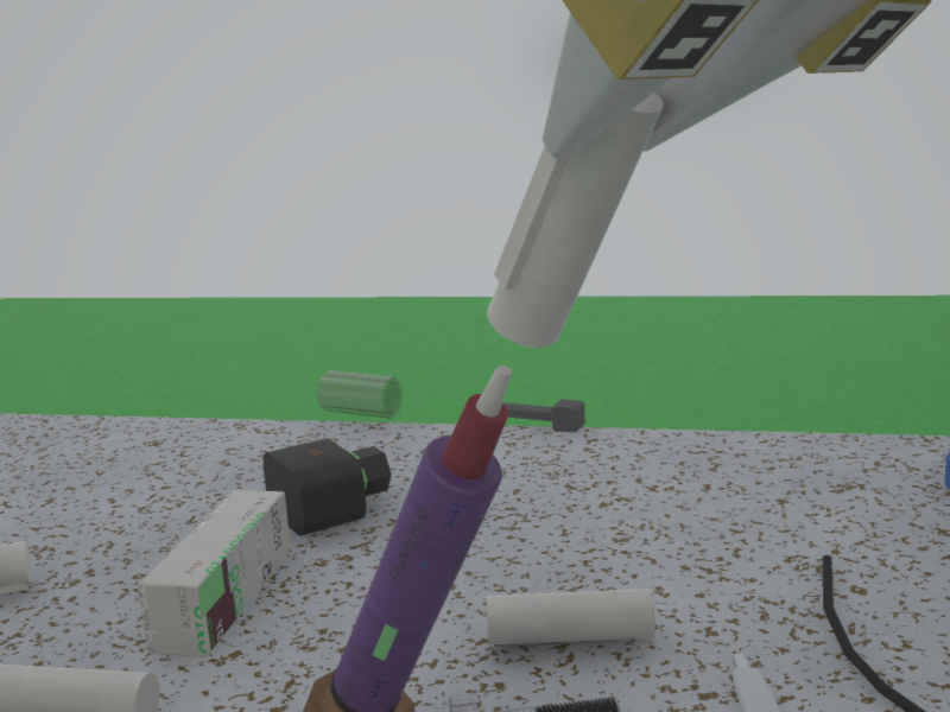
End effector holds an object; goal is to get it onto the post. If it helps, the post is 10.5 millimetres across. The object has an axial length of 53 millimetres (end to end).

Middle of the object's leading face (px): (523, 324)
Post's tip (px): (504, 370)
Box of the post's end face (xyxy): [497, 365, 511, 375]
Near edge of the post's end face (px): (502, 374)
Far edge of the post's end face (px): (506, 366)
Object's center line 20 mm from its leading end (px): (557, 243)
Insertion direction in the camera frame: [-0.31, 0.76, 0.57]
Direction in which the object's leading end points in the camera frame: [-0.30, 0.76, 0.57]
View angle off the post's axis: 55 degrees
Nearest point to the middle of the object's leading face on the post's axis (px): (522, 328)
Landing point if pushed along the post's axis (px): (504, 366)

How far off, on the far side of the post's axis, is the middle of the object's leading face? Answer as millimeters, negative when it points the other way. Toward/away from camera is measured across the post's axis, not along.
1

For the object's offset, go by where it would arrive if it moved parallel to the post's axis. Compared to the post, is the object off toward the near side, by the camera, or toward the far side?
Toward the far side, 1 mm.

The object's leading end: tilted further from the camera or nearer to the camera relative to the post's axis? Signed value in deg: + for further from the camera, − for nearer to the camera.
0
